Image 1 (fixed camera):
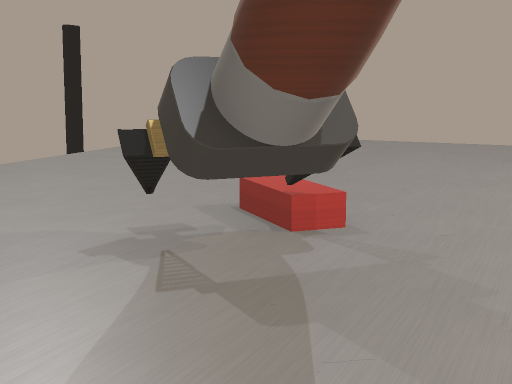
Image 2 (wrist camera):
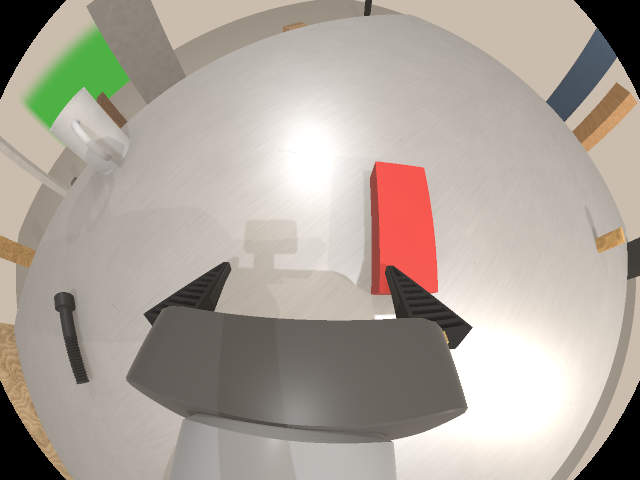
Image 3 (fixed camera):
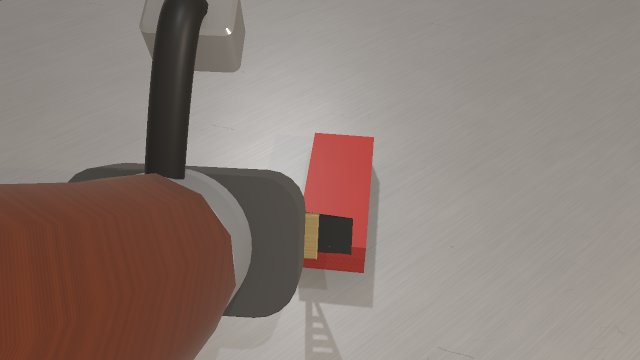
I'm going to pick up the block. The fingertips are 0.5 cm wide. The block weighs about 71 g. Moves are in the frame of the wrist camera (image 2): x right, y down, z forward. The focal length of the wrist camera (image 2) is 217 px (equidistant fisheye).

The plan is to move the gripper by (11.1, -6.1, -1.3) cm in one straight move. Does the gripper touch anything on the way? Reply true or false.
false

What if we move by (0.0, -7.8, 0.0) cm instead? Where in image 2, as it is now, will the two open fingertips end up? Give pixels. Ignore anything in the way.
(236, 136) and (380, 134)

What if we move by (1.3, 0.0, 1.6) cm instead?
(259, 264) and (397, 266)

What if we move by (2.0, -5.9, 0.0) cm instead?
(266, 163) and (415, 167)

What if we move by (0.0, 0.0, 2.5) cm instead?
(245, 261) and (374, 263)

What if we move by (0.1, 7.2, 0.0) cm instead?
(242, 373) and (377, 379)

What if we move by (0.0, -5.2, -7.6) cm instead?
(144, 114) and (461, 100)
